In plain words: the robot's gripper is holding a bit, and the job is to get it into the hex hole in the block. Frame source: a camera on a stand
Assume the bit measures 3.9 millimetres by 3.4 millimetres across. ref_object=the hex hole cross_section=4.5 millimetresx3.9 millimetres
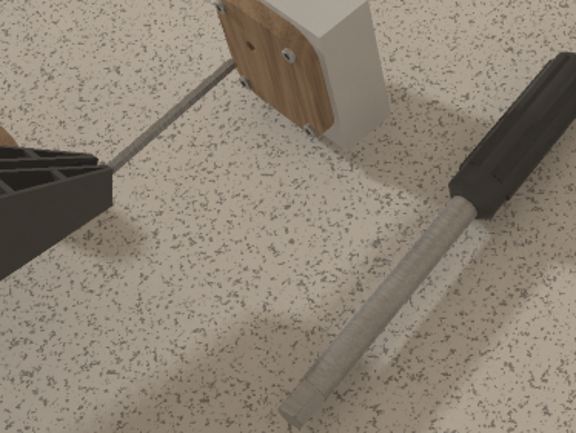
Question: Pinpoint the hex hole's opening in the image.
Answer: (250, 46)

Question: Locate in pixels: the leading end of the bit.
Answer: (233, 62)

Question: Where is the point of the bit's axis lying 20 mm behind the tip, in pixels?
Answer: (185, 103)

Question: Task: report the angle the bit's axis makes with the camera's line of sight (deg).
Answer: 70

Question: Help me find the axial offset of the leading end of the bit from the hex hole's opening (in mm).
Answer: 6.6

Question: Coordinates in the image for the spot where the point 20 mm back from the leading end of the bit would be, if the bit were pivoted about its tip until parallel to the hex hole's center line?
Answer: (183, 101)

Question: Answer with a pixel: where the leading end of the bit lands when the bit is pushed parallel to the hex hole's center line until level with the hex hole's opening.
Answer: (249, 49)

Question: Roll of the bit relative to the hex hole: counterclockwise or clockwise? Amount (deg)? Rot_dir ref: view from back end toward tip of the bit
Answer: Can't tell exactly from this view: somewhere between 1° counterclockwise and 57° counterclockwise. A closer look or another angle would help.

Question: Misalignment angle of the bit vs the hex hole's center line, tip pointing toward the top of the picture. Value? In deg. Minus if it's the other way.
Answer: 3

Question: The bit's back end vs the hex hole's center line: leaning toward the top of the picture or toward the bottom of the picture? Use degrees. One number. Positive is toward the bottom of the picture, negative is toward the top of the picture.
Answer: 3

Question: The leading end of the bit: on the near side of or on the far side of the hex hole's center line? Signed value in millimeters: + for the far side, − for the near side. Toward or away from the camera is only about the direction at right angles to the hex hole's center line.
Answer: 3.0

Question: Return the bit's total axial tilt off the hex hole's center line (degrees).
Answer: 4
